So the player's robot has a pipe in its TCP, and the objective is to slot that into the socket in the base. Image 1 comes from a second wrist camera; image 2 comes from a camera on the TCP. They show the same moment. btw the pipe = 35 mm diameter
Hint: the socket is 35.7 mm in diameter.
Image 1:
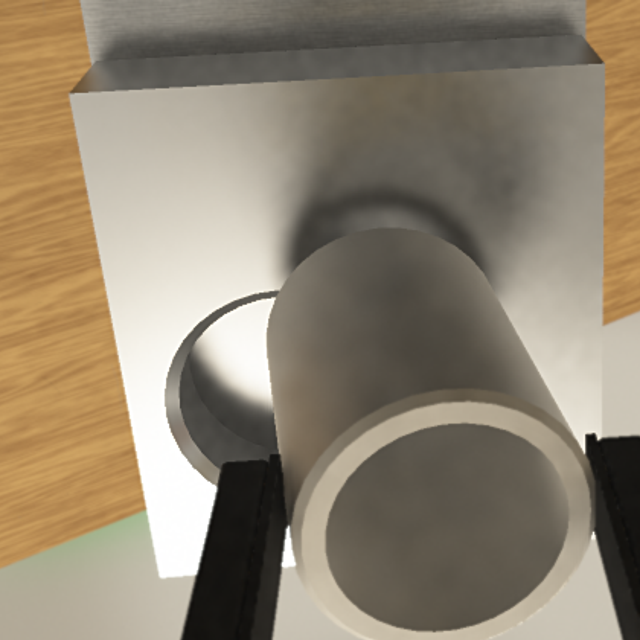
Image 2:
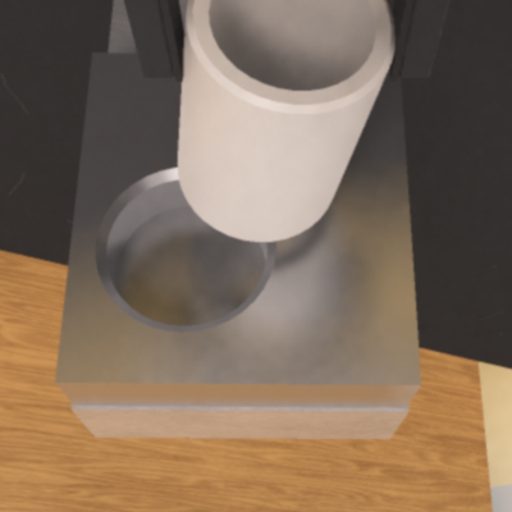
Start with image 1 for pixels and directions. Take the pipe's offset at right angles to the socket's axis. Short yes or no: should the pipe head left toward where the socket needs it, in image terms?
Yes

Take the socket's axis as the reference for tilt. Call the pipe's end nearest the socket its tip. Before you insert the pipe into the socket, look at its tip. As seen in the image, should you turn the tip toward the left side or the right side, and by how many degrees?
The right side, 6.6 degrees

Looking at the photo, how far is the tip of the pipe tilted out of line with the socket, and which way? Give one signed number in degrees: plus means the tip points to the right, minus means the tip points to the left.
-6.6°

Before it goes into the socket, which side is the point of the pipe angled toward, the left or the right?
It's angled toward the left.

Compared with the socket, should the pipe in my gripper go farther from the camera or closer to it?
It should go farther from the camera.
